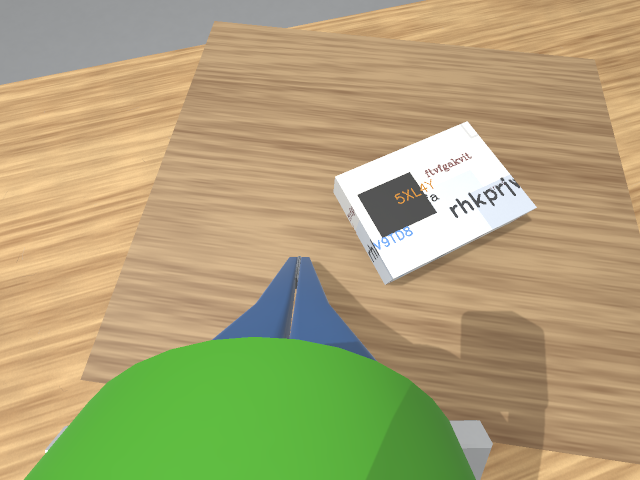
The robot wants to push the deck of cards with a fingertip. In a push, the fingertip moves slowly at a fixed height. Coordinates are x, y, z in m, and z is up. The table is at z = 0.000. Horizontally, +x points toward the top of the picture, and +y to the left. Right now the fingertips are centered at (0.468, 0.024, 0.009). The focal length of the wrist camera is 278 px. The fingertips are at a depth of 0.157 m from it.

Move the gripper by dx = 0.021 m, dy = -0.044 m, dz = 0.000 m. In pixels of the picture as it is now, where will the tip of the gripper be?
(374, 226)

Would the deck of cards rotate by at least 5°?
No
